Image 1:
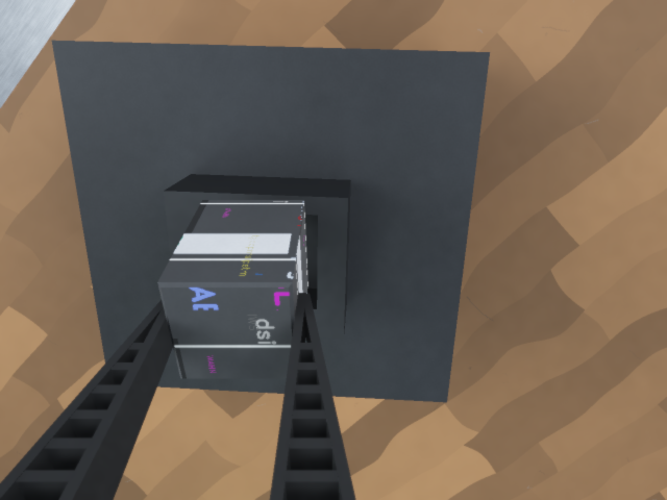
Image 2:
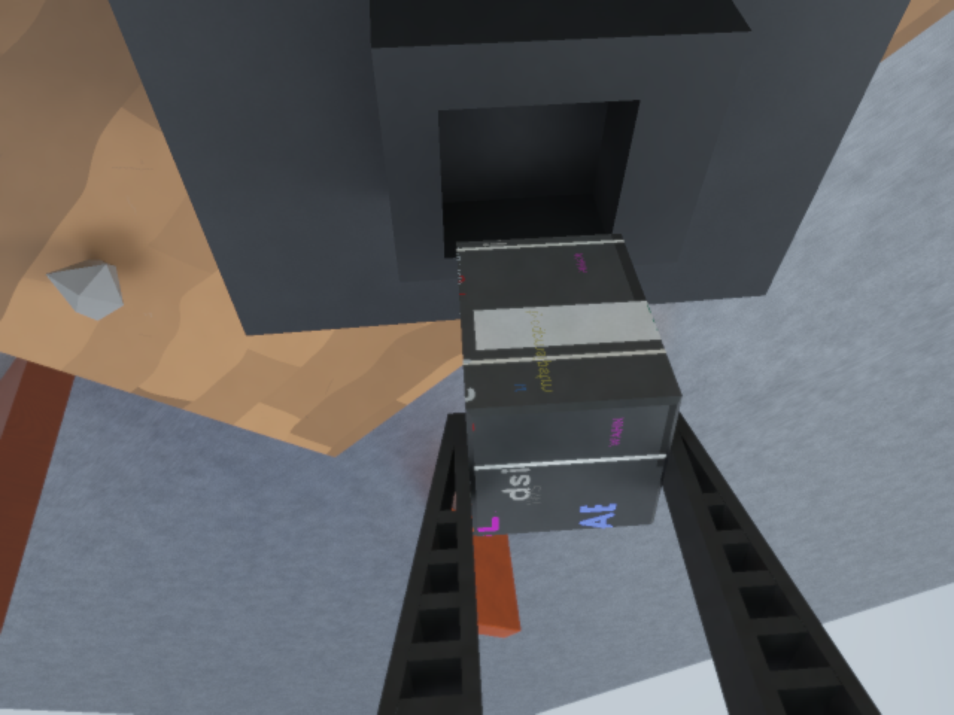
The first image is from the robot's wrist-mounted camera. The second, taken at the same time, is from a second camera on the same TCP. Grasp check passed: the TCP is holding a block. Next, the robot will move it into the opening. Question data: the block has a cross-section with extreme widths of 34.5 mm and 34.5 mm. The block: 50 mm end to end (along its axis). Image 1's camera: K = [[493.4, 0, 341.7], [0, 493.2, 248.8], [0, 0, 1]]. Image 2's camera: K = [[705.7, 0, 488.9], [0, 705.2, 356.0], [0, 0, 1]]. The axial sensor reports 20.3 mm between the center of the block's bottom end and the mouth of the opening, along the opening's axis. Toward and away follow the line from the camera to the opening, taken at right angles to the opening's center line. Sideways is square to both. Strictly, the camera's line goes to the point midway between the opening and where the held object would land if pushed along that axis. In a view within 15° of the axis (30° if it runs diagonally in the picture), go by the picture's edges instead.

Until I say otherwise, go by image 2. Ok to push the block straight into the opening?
No. Swing the block's rear end 12 deg farther from the camera, pivoting on its leading end. Move the block 4.9 mm right and 15.1 mm closer to the camera. Then slide it straight in.

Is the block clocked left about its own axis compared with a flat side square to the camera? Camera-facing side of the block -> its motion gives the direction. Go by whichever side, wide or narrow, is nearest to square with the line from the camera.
no
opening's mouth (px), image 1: (266, 261)
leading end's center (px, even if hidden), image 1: (258, 242)
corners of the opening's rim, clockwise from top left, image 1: (213, 210), (317, 215), (316, 309), (219, 304)
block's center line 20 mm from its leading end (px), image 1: (249, 273)
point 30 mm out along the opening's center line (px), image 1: (250, 293)
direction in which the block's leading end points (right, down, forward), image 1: [0.00, -0.53, 0.85]
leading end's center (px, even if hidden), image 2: (536, 301)
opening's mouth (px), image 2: (533, 186)
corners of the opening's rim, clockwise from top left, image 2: (437, 110), (640, 99), (609, 247), (444, 258)
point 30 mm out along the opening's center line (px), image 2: (556, 284)
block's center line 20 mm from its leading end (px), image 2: (547, 360)
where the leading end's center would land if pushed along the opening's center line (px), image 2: (523, 238)
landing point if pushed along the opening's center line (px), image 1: (269, 224)

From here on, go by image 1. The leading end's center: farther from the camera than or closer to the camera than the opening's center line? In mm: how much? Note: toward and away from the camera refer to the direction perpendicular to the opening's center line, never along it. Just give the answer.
14.5 mm closer

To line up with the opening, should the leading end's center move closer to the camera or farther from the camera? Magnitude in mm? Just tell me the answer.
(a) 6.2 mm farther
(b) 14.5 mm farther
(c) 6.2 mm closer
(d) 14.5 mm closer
b
